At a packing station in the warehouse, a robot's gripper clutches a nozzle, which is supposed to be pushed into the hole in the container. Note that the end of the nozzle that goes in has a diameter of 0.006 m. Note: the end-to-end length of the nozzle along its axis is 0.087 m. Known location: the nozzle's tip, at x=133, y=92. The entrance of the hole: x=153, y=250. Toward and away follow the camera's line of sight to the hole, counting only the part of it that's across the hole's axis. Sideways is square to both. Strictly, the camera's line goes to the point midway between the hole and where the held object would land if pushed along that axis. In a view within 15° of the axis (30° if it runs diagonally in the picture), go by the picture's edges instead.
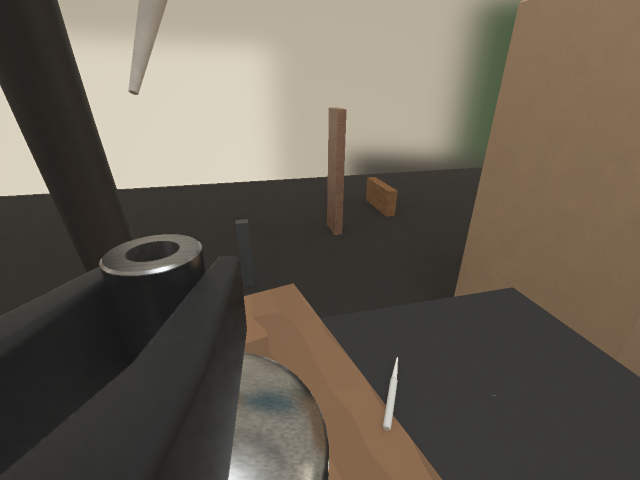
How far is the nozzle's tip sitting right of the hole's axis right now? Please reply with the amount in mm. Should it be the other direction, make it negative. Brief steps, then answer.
Tip at x=133, y=92, hole at x=153, y=250
Gap along the axis ≈ 23.1 mm
Pushed straight in, it lands at x=164, y=248
Its miss has a component of 12.0 px right
Scale that way ≈ 6.9 px/mm
Offset = 12.0 / 6.9 = 1.7 mm
Answer: 1.7

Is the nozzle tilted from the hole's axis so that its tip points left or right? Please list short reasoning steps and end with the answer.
Tip at x=133, y=92
10 mm back along its center line: x=147, y=24
If it were straight, that would be at x=115, y=3
The difference has a component of 30.7 px right
At about 8.77 px/mm, that's 30.7 / 8.77 = 3.5 mm
Its tail end leans asin(3.5 / 10) = 20° that way, so its tip points left
Answer: left

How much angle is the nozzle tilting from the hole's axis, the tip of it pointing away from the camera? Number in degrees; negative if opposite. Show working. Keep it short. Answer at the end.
If it were straight, the nozzle would be seen about 91° from end-on
It's seen about 112° from end-on
Its tail end leans 112 - 91 = 21° away from the camera, so its tip points toward the camera
Answer: -21

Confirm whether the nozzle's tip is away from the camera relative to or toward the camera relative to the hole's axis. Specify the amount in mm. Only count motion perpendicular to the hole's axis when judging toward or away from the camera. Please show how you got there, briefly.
Tip at x=133, y=92, hole at x=153, y=250
Gap along the axis ≈ 23.1 mm
Pushed straight in, it lands at x=164, y=248
Its miss has a component of 0.6 px away from the camera
Scale that way ≈ 2.34 px/mm
Offset = 0.6 / 2.34 = 0.3 mm
Answer: 0.3 mm away
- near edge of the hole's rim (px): x=154, y=260
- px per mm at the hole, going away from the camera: 2.4
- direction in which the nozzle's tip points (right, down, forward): [-0.15, 0.99, -0.09]
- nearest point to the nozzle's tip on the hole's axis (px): x=118, y=92
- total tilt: 30°
